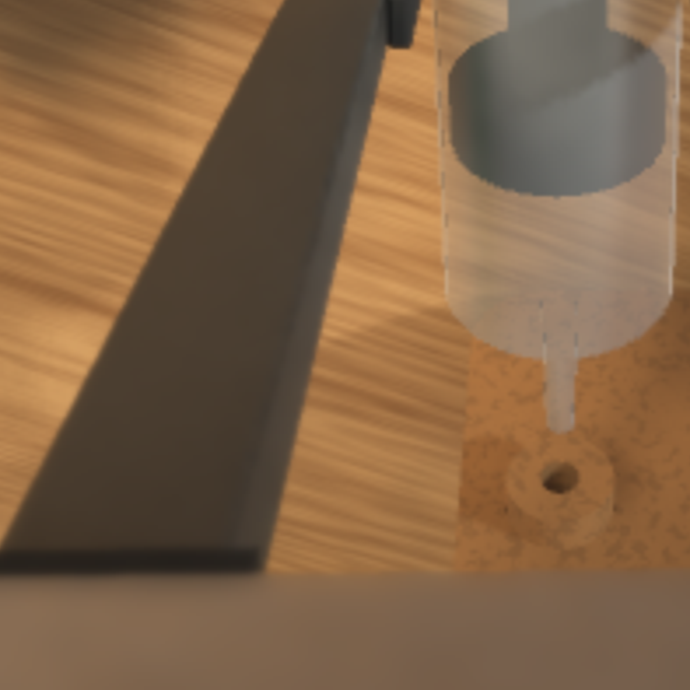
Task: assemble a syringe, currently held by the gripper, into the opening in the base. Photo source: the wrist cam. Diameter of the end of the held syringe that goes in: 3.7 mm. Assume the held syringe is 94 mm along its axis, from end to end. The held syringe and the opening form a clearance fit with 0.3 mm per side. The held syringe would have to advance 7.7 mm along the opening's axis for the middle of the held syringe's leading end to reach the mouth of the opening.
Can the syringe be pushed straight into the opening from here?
Yes. It's lined up and straight, so slide it straight in.
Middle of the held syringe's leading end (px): [560, 423]
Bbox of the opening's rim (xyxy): [540, 462, 580, 493]
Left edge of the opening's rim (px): [540, 477]
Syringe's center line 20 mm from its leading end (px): [559, 270]
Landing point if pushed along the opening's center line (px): [560, 477]
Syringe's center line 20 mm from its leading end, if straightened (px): [559, 270]
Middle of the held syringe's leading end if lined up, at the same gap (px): [560, 422]
